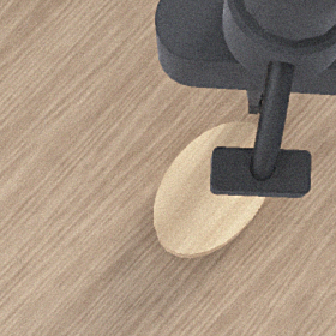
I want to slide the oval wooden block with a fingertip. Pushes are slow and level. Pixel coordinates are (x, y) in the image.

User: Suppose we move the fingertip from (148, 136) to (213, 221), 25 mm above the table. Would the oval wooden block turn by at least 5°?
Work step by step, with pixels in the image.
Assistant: In the image, it goes mostly down.
The center of mass is at (213, 190).
The push's line passes left of the center of mass.
Pushing down, left of the center of mass, turns it counterclockwise.
Answer: Yes.
